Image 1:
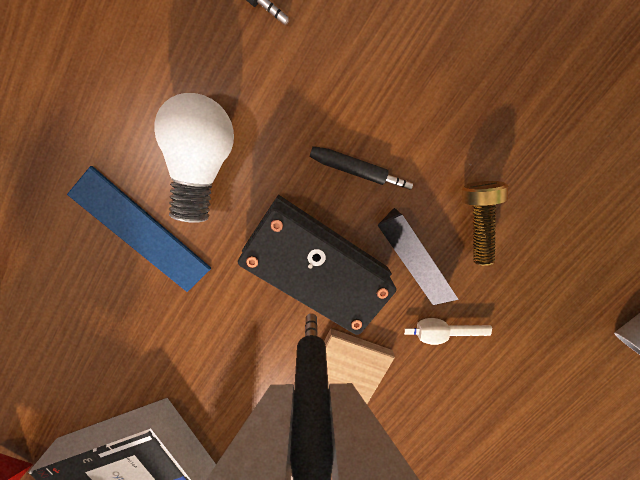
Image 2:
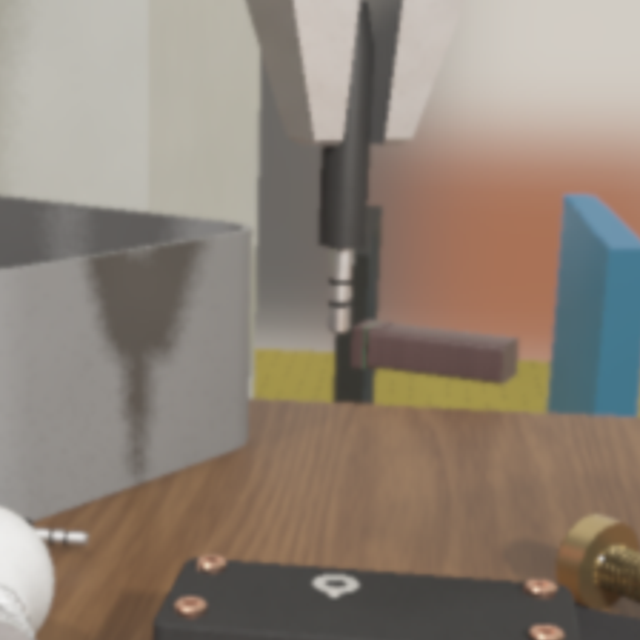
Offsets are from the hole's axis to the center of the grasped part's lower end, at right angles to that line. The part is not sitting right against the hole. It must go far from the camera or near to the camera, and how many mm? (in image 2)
Far from the camera, by 3 mm.

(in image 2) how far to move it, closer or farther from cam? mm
farther, 3 mm

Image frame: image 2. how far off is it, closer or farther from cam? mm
closer, 3 mm

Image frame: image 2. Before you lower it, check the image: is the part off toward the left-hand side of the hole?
Yes
